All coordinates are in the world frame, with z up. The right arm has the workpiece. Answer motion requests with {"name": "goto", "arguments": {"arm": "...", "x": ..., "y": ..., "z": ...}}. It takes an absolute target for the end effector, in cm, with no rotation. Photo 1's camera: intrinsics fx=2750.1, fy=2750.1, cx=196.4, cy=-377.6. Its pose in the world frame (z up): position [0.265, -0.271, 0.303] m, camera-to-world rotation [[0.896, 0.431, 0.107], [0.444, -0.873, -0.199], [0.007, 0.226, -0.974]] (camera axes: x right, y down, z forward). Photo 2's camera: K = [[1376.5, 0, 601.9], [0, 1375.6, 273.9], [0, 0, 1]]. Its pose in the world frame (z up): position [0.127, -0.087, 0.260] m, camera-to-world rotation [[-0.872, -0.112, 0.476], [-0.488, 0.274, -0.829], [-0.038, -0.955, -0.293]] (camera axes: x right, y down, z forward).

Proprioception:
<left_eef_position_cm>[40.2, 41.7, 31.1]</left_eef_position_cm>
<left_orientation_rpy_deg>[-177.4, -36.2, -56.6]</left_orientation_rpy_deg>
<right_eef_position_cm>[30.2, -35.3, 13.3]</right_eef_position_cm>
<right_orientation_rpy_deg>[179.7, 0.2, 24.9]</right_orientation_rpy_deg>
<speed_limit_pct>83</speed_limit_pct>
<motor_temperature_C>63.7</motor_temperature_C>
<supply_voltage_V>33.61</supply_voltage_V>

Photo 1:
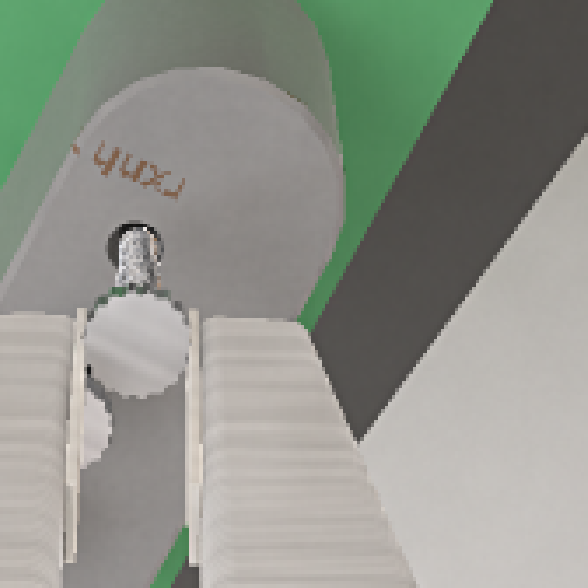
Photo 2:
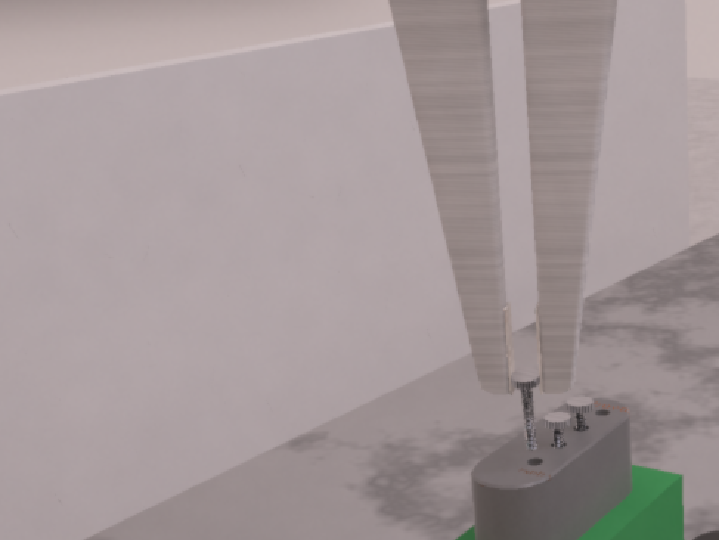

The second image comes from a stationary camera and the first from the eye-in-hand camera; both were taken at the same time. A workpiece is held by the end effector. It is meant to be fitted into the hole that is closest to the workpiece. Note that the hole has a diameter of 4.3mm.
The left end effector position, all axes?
[40.2, 41.7, 31.1]

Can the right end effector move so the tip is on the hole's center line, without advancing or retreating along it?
{"name": "goto", "arguments": {"arm": "right", "x": 30.3, "y": -35.5, "z": 13.3}}
